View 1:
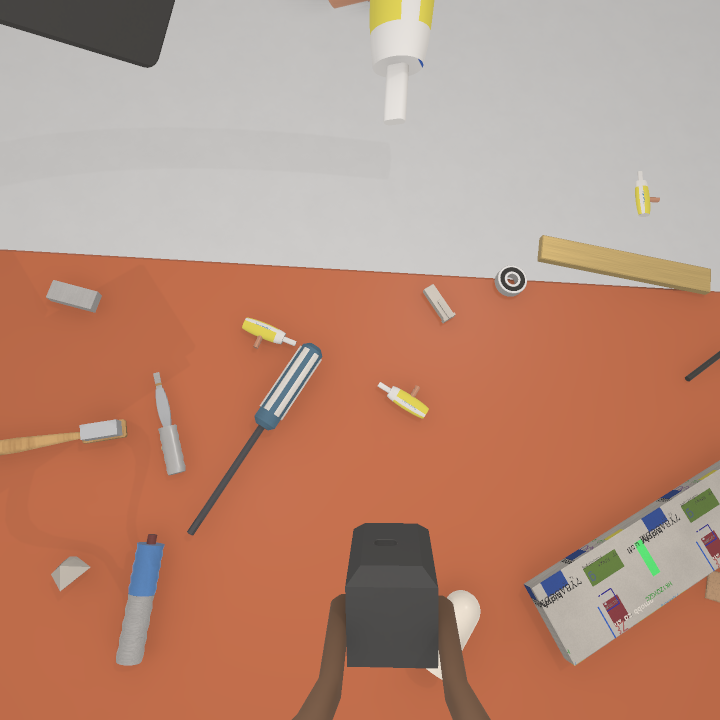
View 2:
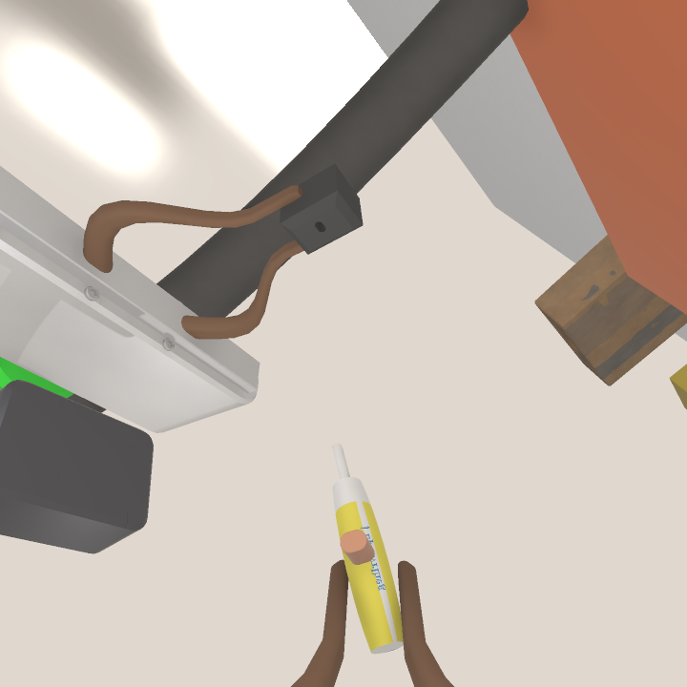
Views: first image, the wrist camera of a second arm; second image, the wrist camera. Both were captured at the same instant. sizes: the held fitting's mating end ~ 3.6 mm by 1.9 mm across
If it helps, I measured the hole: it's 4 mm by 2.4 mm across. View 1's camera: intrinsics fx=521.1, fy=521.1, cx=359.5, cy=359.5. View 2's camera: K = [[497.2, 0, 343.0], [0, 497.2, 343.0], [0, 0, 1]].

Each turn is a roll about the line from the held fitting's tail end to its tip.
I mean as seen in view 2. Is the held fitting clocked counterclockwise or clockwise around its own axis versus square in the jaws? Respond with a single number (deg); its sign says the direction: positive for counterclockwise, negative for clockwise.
9.0
